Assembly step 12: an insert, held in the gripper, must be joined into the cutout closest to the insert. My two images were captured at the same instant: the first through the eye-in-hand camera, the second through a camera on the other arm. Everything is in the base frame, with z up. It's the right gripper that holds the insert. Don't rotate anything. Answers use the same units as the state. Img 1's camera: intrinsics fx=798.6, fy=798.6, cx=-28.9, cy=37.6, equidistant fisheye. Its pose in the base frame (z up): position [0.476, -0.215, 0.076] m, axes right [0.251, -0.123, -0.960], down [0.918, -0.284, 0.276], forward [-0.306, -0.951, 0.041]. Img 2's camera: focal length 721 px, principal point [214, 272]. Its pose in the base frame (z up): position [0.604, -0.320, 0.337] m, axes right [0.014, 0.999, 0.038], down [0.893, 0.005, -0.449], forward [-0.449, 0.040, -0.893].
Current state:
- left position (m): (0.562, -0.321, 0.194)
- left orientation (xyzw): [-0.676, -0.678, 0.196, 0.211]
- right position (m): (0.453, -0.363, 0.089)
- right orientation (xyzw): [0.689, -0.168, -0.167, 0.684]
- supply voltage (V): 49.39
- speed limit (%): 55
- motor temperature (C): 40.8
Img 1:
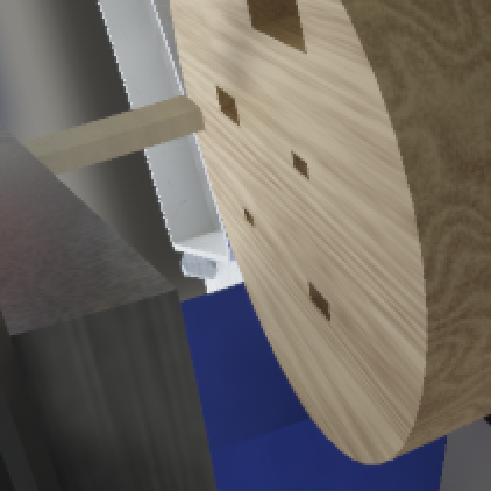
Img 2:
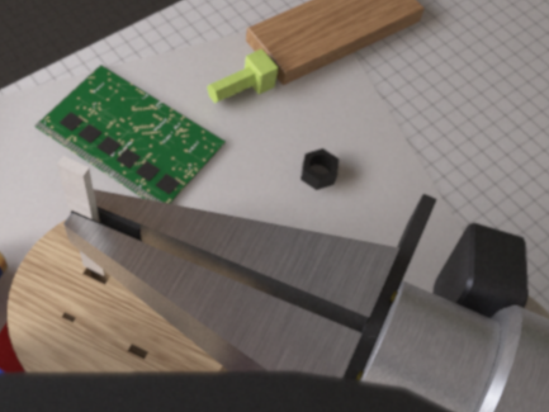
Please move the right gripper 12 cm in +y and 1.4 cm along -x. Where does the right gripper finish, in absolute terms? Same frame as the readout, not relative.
(0.439, -0.243, 0.089)
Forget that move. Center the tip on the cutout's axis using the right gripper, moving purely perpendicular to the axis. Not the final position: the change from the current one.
(0.001, 0.000, 0.000)
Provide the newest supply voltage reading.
49.39 V
